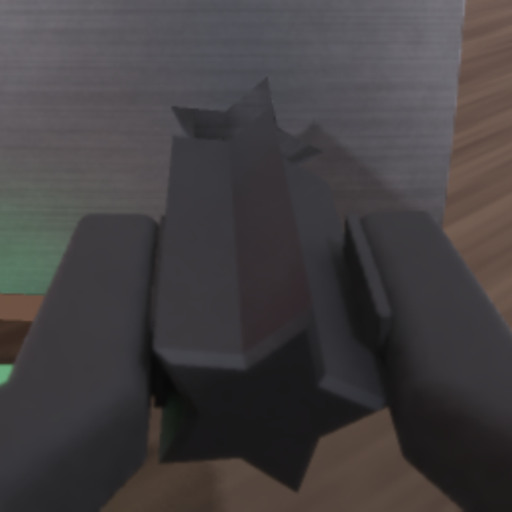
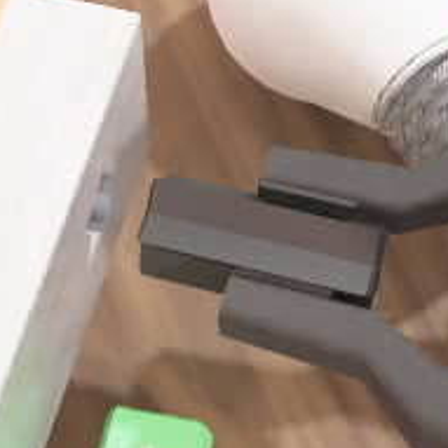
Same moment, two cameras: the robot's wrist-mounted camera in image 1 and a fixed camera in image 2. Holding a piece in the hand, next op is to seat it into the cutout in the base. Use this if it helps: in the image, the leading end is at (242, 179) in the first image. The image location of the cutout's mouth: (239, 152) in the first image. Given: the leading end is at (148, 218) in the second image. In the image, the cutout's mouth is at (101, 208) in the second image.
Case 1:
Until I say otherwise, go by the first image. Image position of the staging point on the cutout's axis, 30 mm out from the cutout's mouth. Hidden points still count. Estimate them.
(251, 282)
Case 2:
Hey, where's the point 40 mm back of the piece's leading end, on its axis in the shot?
(264, 412)
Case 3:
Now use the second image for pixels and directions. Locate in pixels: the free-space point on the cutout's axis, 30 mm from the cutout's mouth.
(269, 248)
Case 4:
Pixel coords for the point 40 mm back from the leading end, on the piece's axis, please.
(376, 273)
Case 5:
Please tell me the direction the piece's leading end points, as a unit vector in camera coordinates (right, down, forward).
[-0.96, -0.20, 0.18]
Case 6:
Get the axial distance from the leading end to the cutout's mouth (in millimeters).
8.6 mm
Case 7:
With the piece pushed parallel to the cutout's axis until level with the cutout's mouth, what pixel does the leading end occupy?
(101, 207)
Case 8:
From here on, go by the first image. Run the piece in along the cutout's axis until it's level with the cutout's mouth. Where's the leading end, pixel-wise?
(239, 150)
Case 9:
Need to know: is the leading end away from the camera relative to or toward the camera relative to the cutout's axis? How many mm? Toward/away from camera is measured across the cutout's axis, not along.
Toward, 0.3 mm
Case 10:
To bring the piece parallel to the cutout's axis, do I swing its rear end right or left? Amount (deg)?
0°
